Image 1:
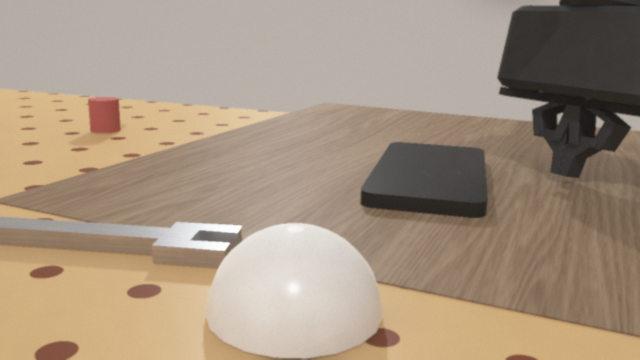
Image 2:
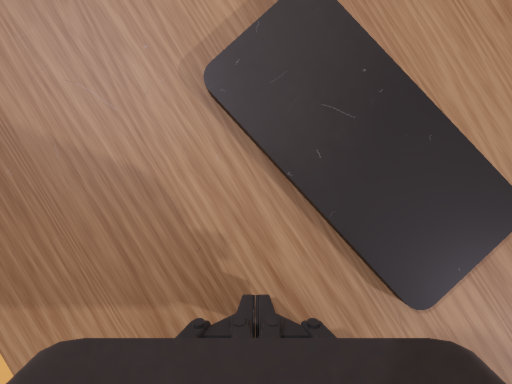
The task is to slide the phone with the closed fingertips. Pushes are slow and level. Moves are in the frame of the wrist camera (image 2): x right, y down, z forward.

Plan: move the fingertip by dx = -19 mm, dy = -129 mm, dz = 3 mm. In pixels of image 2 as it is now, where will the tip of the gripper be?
[216, 34]

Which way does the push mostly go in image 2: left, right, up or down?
up

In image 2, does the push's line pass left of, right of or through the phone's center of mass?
Left of it

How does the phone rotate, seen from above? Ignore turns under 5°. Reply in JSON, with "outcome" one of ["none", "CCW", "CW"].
{"outcome": "CW"}

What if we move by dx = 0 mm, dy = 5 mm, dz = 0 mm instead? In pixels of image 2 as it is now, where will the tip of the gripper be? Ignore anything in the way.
[255, 320]
